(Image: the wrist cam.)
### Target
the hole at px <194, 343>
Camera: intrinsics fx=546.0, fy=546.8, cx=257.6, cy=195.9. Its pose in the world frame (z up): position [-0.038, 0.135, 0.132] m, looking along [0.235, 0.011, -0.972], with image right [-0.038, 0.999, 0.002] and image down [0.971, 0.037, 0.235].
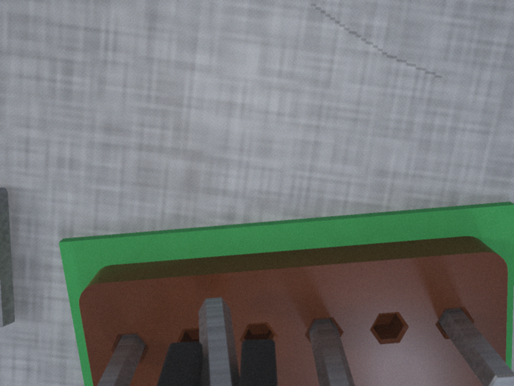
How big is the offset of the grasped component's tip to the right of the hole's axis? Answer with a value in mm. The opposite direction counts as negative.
2.9
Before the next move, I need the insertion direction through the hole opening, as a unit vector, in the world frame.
[0.00, 0.00, -1.00]
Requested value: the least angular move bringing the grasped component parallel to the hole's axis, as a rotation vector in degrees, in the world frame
[7, -4, 0]
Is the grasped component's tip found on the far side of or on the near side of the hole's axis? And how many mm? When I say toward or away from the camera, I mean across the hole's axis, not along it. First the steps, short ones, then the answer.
Tip at (214, 309), hole at (194, 343)
Gap along the axis ≈ 6.8 mm
Pushed straight in, it lands at (216, 296)
Its miss has a component of 50.5 px to the near side
Scale that way ≈ 3.94 px/mm
Offset = 50.5 / 3.94 = 12.8 mm
=> near side, 12.8 mm
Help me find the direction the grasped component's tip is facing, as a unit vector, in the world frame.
[-0.07, -0.12, -0.99]
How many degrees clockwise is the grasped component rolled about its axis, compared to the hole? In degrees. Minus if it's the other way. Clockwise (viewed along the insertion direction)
3
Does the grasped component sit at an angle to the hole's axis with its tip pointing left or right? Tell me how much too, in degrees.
left, 7°
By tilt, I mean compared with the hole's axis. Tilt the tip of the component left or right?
Right
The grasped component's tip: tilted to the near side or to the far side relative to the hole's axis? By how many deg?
near side, 3°
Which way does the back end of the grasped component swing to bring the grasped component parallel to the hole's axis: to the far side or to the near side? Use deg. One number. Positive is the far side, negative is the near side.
-3
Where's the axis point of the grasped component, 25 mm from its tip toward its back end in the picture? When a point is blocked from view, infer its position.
(220, 380)
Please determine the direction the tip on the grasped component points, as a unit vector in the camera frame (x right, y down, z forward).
[-0.12, -0.31, 0.94]
